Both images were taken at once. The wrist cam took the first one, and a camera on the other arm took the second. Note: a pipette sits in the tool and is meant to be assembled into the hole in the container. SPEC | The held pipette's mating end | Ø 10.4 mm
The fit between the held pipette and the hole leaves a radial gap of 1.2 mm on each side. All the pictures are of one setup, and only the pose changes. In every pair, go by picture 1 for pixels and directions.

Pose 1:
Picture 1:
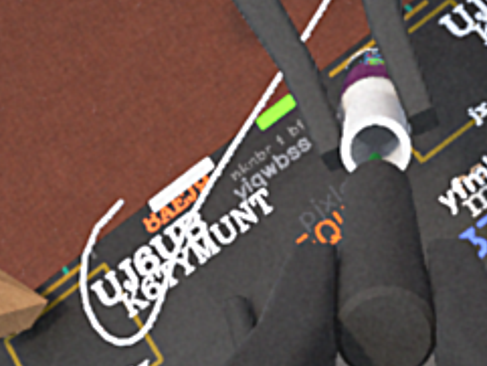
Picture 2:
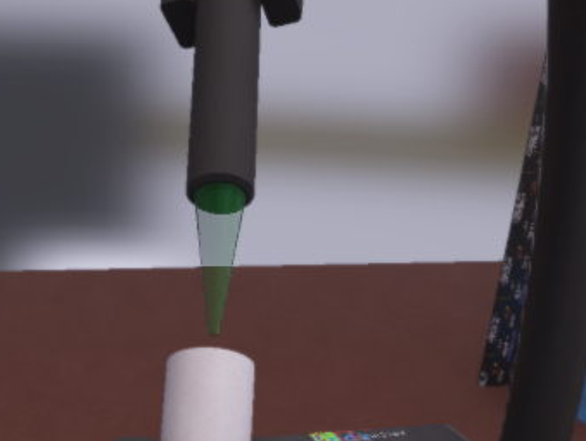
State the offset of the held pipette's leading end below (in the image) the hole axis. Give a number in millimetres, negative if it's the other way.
0.0

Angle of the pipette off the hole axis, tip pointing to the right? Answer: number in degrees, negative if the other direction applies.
-0.6

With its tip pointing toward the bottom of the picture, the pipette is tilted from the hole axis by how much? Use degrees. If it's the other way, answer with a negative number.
1.1
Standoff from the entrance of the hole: 6.3 mm

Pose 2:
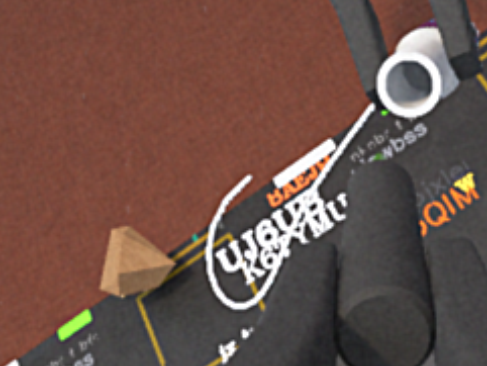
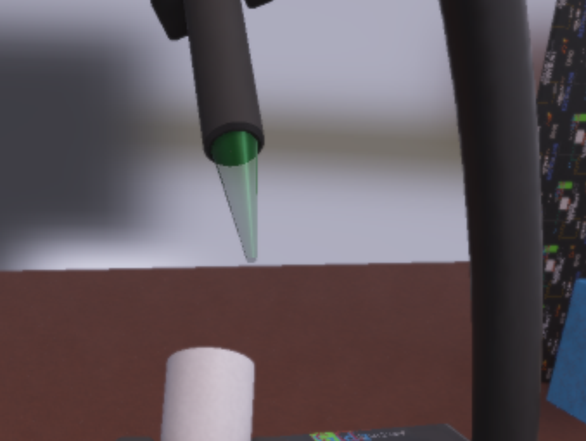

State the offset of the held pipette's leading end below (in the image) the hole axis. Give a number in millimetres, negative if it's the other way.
12.5

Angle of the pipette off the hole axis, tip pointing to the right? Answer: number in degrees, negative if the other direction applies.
-10.8

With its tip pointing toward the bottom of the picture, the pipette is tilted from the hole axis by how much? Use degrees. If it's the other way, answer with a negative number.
-0.2
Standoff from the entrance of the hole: 28.8 mm
